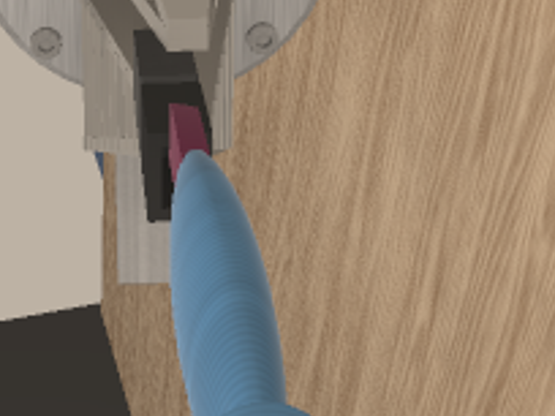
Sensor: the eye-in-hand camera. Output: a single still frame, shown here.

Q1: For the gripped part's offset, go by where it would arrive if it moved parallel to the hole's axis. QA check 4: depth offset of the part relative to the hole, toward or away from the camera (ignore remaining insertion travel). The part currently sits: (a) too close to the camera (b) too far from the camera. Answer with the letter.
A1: a

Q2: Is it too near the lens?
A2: Yes

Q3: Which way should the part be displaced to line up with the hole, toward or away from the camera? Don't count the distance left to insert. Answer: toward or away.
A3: away

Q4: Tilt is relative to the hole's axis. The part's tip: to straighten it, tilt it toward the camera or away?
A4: Away, by 2°.

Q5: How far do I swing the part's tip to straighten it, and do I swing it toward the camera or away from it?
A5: 2°, away from the camera

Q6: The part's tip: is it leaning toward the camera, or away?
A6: toward

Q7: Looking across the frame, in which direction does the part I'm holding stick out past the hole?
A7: To the right.
